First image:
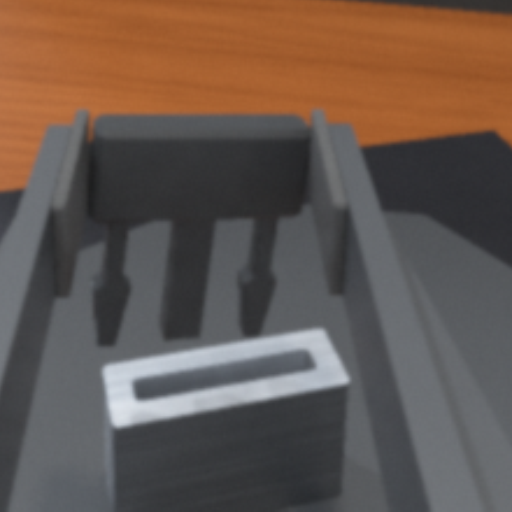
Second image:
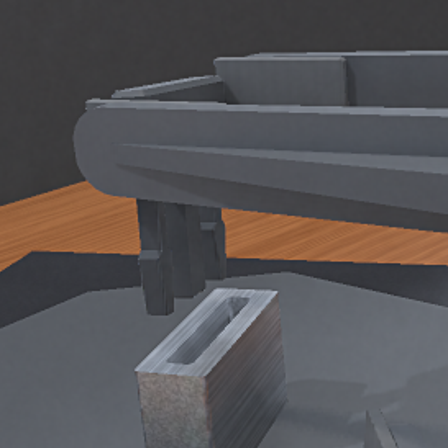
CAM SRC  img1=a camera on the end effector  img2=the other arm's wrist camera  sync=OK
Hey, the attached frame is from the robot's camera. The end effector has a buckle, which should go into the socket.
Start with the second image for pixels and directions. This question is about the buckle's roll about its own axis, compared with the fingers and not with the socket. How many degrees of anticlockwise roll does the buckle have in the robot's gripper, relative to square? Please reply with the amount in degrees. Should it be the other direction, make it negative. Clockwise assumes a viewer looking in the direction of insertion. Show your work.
Across its lower end, its midline runs from [178, 294] to [199, 295]
Square in the fingers, that would run from [180, 293] to [198, 295]
So it's rolled about 13° anticlockwise
=> 13
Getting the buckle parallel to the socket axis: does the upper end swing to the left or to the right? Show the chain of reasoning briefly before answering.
Lower end at [189, 294]
30 mm back along its center line: [174, 126]
If it were straight, that would be at [169, 130]
The difference has a component of 4.8 px to the right
At about 5.87 px/mm, that's 4.8 / 5.87 = 0.8 mm
Its upper end leans asin(0.8 / 30) = 2° that way, so its lower end points to the left
=> left
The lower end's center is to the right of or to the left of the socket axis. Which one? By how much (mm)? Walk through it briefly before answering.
Lower end at [189, 294], socket at [211, 328]
Gap along the axis ≈ 9.9 mm
Pushed straight in, it lands at [195, 345]
Its miss has a component of 17.9 px to the left
Scale that way ≈ 5.46 px/mm
Offset = 17.9 / 5.46 = 3.3 mm
=> left, 3.3 mm
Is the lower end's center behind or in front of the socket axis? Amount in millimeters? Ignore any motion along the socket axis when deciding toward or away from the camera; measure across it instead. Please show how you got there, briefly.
The second image: lower end at [189, 294], socket at [211, 328]
The first image: lower end at [178, 333], socket at [225, 374]
Let g be the gap along the axis, d the offset away from the second image's camera, and s the offset to the right in the second image
s ≈ -3.3 mm
In the second image it looks 6.3 mm out along the axis: 0.92 g + 0.39 d = 6.3
In the first image it looks -7.6 mm across the axis (right is positive): 0.77 d + 0.64 s = -7.6
Solving: g = 9.9 mm, d = -7.1 mm
=> in front, 7.1 mm
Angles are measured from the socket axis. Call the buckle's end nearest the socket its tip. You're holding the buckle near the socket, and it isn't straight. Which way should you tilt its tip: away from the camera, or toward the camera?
away
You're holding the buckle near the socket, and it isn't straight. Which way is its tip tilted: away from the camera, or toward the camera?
toward
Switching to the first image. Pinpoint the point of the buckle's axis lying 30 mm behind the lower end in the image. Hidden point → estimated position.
[200, 166]
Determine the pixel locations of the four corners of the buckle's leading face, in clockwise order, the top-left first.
[94, 330], [254, 320], [261, 336], [97, 347]
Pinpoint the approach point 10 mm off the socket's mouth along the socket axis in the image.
[226, 324]
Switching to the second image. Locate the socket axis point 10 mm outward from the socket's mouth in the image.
[205, 278]
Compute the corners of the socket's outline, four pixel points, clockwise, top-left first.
[227, 296], [252, 297], [192, 364], [164, 362]
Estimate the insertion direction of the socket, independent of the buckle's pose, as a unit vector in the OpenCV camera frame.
[0.11, 0.95, 0.30]
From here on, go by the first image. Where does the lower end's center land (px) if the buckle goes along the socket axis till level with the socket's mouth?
[179, 382]
